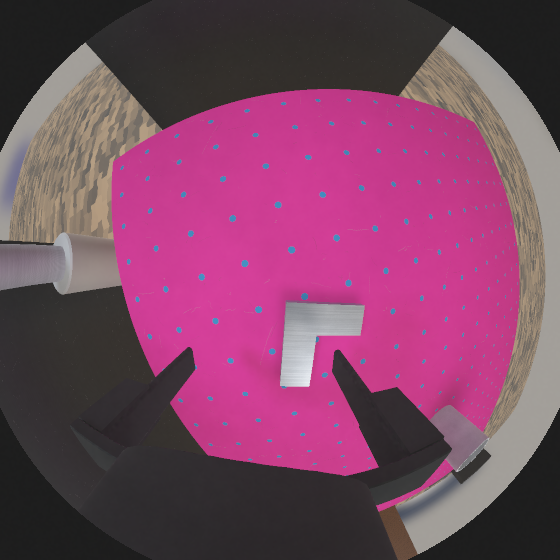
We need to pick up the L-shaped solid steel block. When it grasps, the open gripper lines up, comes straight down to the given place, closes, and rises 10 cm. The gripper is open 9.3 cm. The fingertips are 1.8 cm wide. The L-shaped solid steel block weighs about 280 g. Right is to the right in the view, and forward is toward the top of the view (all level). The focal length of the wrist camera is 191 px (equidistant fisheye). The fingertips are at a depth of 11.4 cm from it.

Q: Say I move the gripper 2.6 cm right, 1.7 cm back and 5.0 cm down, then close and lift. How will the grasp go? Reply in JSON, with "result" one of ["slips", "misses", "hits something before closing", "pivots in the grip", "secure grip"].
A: {"result": "secure grip"}
